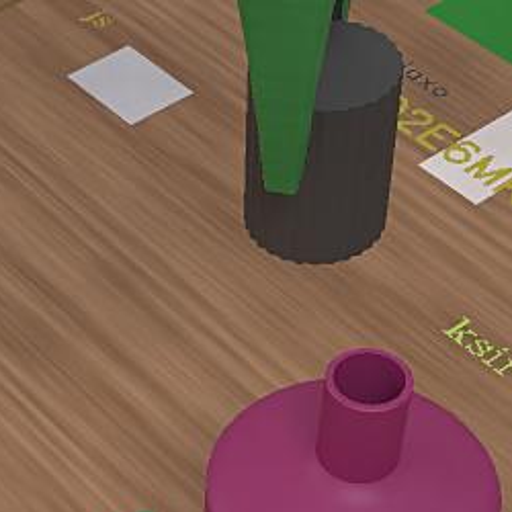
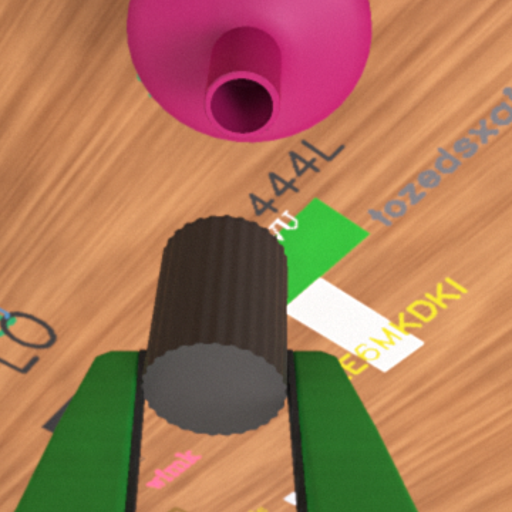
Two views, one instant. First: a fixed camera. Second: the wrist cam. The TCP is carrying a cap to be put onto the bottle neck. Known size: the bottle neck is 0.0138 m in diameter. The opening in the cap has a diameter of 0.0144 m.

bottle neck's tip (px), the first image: (369, 378)
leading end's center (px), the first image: (314, 217)
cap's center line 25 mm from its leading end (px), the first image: (324, 72)
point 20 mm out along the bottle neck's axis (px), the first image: (384, 285)
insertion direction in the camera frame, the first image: [0.06, 0.63, 0.77]
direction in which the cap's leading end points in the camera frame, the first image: [0.09, 0.63, 0.77]
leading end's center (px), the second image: (224, 263)
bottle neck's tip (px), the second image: (241, 106)
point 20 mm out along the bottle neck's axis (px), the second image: (235, 170)
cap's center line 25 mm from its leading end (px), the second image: (214, 384)
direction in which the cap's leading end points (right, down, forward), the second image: [0.06, -0.68, 0.73]
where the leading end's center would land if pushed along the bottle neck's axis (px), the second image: (234, 159)
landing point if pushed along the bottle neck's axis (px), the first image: (298, 360)

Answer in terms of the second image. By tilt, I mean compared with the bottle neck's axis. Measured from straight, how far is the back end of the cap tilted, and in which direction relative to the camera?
2°, away from the camera

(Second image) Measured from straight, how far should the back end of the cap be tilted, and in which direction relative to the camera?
2°, toward the camera

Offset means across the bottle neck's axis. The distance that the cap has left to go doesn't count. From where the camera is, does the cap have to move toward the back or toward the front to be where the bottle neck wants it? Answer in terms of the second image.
front

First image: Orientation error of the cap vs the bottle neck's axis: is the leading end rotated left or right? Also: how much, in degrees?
right, 2°
